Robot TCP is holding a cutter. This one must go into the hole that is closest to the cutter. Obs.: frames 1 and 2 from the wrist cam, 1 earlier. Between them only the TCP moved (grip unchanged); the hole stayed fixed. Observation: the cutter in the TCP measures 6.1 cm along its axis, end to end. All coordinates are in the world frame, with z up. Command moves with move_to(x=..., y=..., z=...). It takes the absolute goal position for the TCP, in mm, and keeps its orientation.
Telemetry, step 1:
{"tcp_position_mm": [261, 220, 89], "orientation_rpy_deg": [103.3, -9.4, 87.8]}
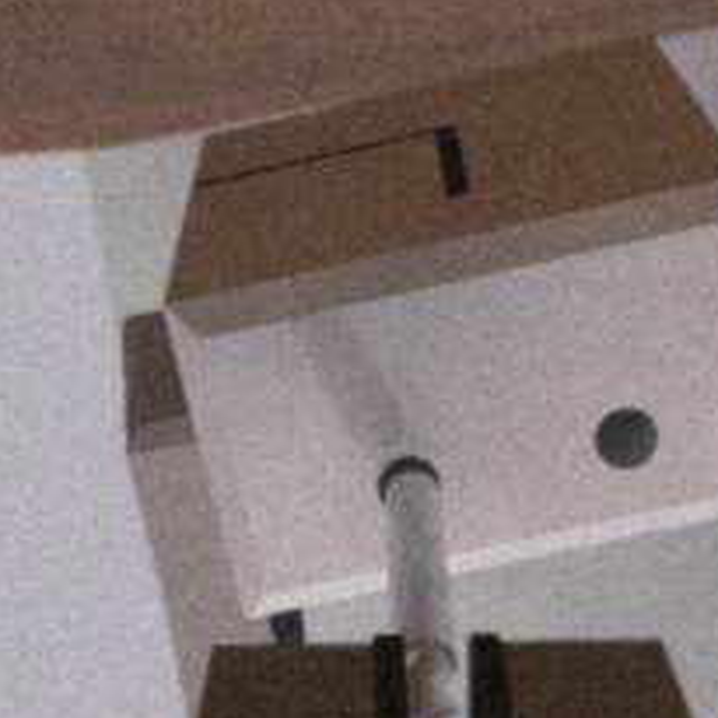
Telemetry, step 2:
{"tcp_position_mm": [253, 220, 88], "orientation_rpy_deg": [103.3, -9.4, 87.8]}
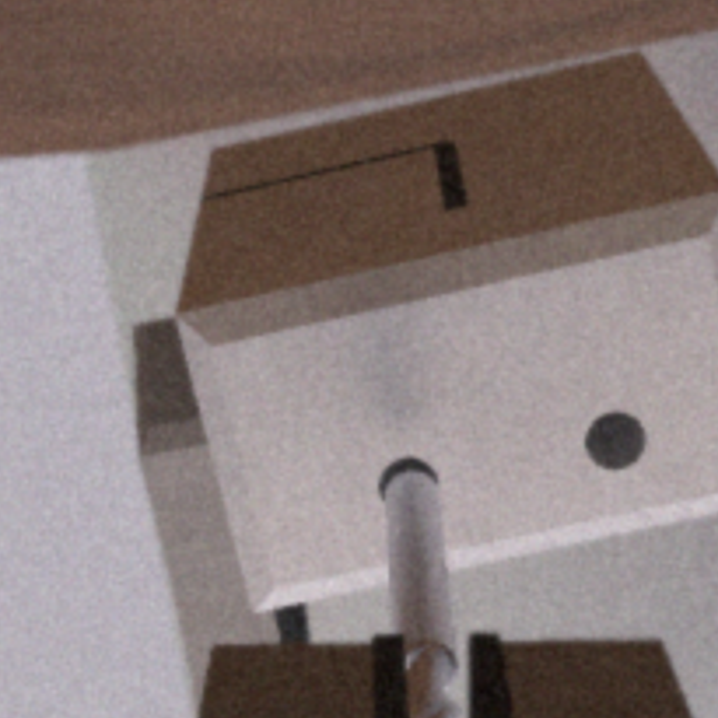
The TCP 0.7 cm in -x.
move_to(x=246, y=220, z=88)
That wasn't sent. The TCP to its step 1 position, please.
move_to(x=261, y=220, z=89)
